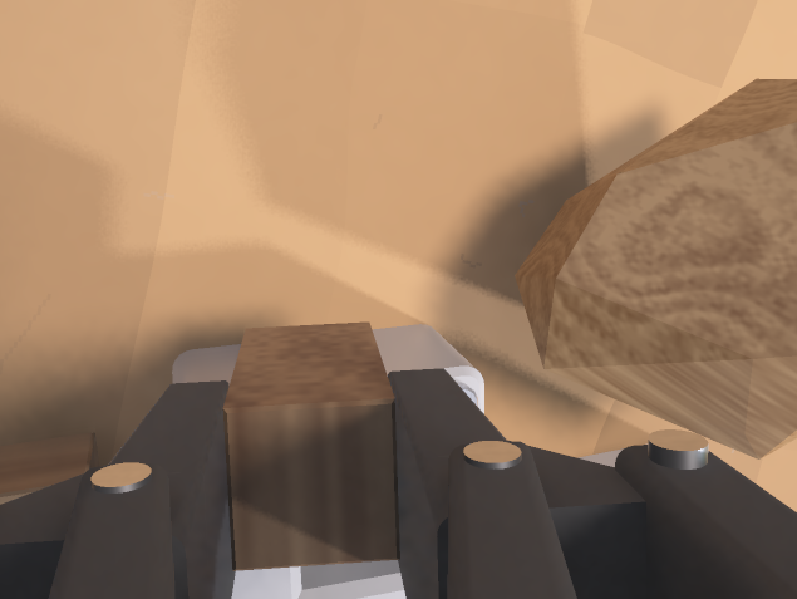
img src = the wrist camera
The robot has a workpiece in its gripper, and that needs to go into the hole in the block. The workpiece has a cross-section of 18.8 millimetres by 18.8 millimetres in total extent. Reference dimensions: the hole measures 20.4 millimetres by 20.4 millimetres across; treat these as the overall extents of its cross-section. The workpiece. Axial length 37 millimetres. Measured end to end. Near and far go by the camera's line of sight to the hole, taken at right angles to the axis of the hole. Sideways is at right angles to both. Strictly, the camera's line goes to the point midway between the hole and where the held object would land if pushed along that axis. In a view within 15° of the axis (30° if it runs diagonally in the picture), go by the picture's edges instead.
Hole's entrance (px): (361, 531)
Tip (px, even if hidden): (310, 384)
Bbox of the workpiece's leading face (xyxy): [249, 324, 370, 443]
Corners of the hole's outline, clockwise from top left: (297, 483), (419, 465), (422, 576), (303, 597)
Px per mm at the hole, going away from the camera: 5.3
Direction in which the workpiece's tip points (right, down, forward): [-0.06, -0.12, 0.99]
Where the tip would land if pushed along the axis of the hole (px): (308, 378)
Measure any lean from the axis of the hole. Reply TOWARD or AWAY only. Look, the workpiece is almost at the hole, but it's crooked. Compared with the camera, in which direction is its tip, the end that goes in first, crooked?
AWAY
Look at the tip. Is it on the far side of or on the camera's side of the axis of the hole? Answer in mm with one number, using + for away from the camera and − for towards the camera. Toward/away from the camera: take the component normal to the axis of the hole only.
-28.5
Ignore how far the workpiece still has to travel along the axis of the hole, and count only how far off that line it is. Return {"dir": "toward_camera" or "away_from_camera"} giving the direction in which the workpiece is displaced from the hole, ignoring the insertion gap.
{"dir": "toward_camera"}
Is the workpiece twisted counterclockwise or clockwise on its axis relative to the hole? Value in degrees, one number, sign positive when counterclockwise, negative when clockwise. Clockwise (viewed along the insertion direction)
-1
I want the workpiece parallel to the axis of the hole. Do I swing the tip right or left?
Left
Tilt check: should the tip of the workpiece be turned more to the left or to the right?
left
